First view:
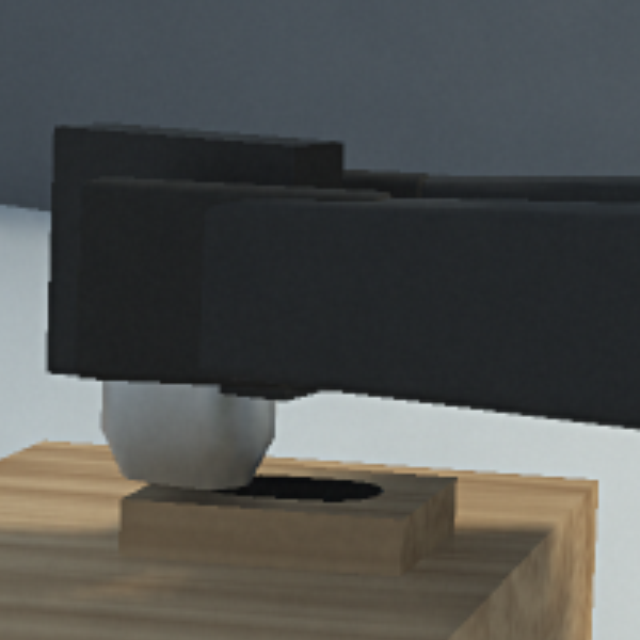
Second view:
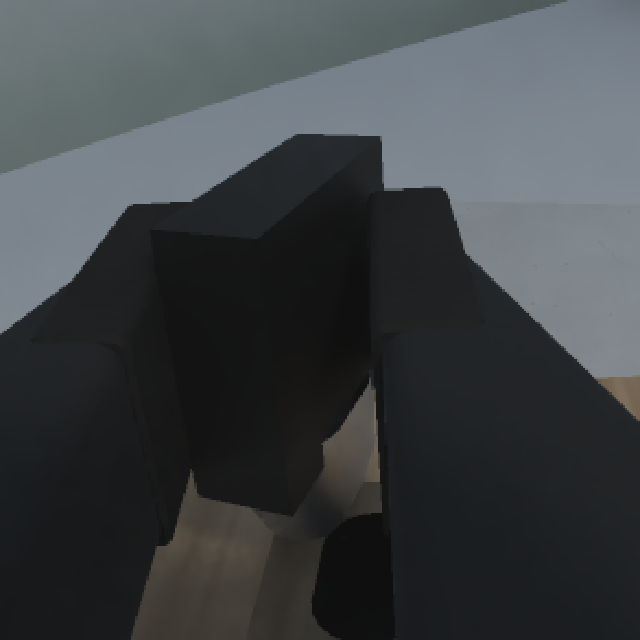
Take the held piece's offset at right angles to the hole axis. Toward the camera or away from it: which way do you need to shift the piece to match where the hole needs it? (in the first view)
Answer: Away
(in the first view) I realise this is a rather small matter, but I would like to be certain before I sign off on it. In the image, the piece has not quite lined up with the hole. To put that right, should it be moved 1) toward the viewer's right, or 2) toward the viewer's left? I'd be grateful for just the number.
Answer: 1
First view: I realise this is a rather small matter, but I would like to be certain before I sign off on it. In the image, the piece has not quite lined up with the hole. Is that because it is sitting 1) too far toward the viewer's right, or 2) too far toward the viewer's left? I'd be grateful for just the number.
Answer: 2
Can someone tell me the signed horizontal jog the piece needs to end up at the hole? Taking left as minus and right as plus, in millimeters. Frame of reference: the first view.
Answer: +12 mm
